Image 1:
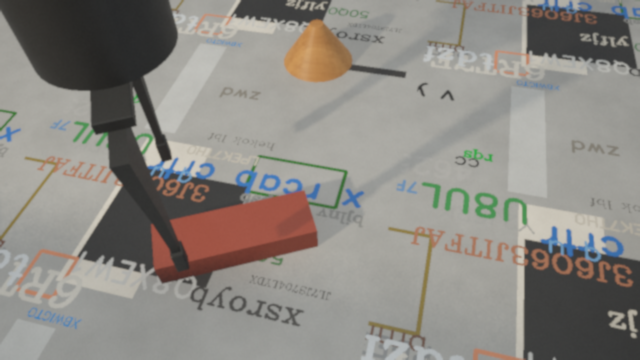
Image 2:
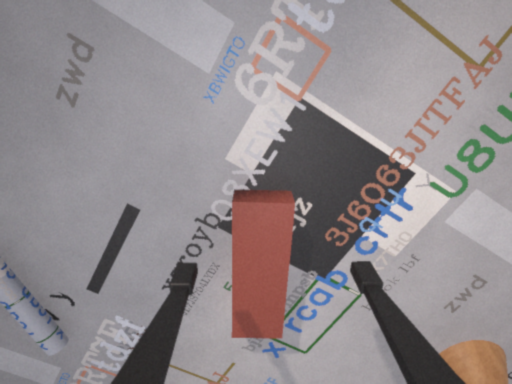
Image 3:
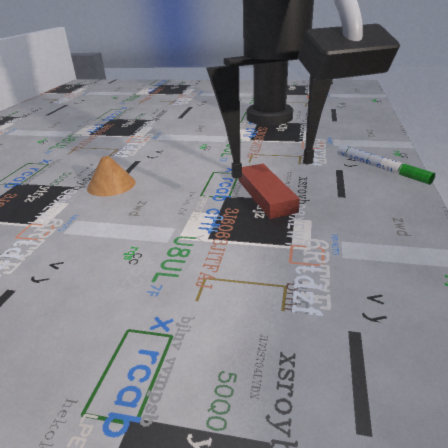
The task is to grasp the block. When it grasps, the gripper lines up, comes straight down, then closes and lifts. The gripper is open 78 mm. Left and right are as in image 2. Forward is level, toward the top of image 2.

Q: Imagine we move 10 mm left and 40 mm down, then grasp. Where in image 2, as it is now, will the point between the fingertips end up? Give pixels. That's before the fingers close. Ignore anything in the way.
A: [254, 227]

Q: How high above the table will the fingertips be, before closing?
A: 9 mm

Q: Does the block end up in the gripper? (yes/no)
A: yes

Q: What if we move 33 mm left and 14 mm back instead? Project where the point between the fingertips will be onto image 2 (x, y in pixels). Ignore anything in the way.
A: [212, 288]

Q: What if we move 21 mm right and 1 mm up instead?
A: [314, 268]

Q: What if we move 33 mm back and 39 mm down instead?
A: [269, 270]

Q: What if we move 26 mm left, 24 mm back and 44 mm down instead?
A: [230, 254]

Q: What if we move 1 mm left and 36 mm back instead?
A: [270, 319]

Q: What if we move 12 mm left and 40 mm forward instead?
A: [251, 195]

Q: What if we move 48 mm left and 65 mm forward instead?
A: [163, 141]
